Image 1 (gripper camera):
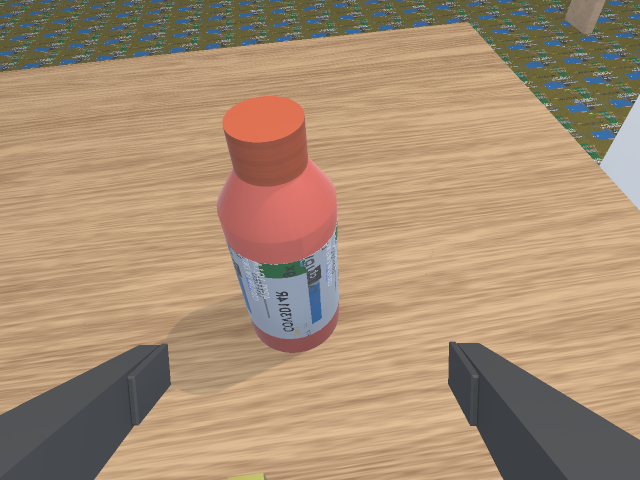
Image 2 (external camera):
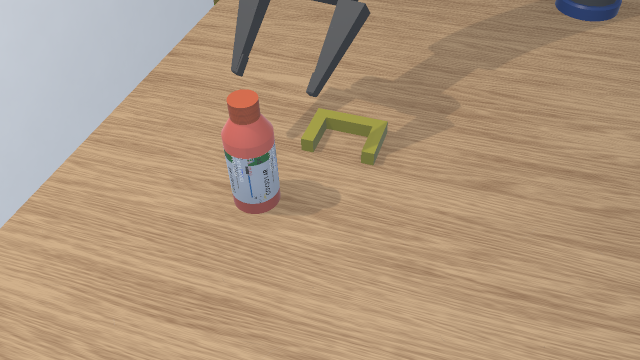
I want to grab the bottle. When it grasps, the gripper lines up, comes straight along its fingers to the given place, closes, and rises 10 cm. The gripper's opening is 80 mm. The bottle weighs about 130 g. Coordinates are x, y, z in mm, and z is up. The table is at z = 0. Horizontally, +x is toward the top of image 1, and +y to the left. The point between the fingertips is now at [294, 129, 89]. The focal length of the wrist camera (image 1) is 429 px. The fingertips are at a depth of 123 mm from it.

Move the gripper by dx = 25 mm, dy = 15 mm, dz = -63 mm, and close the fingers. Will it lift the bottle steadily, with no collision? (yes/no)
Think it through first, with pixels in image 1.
Open fingertips: [193, 373] and [375, 373]
Their height above the table: 27 mm
Way in: clear.
Between the pads: nothing. They close 25 mm short of it.
Answer: no

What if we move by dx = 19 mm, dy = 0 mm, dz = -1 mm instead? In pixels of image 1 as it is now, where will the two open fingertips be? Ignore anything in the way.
[184, 309] and [435, 307]

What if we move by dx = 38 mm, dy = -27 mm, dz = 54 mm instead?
[245, 124] and [570, 115]

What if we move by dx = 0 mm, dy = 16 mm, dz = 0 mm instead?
[117, 365] and [392, 363]

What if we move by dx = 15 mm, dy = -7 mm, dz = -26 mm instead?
[222, 355] and [447, 354]
